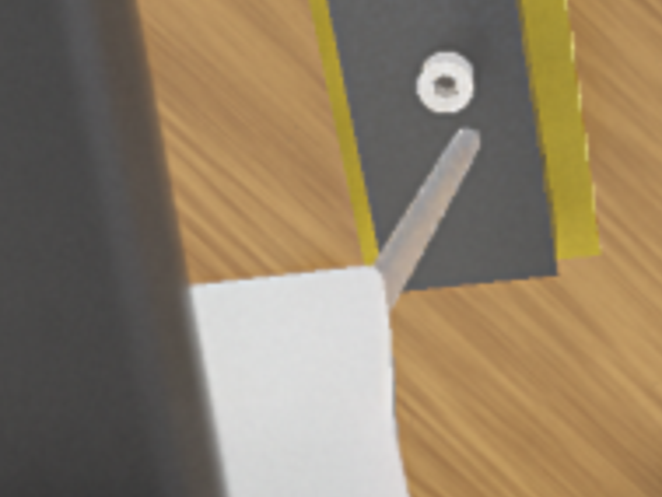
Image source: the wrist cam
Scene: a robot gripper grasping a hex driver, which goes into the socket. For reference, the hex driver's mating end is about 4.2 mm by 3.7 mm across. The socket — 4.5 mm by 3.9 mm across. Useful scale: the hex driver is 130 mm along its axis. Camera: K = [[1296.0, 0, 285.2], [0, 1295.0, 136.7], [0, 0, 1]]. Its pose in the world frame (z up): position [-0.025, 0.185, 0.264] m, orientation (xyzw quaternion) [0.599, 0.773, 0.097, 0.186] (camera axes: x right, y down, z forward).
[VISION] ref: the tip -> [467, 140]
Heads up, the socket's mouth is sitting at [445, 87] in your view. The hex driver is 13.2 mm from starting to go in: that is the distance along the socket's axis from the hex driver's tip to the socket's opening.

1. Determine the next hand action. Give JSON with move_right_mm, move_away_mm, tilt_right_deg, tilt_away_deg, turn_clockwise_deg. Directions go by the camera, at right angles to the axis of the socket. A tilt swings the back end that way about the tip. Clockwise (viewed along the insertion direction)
{"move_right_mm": -4.8, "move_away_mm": -3.3, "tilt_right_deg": 7, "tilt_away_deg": 6, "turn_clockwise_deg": 6}
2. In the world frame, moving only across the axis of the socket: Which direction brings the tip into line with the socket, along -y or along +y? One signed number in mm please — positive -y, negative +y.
5
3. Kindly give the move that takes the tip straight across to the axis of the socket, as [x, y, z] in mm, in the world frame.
[-2.7, -5.2, 0.0]
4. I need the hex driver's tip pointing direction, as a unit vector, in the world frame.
[0.08, 0.14, -0.99]
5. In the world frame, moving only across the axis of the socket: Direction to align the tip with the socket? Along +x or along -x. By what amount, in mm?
3 mm -x
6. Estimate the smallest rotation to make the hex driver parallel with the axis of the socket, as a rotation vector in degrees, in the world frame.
[-8, 5, 0]
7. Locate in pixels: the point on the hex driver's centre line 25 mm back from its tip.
[440, 187]
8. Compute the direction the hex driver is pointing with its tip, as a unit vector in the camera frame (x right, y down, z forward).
[0.28, -0.26, 0.92]
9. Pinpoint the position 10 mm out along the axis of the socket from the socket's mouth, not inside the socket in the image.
[441, 108]
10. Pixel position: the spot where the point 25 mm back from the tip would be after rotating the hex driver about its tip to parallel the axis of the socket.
[459, 207]
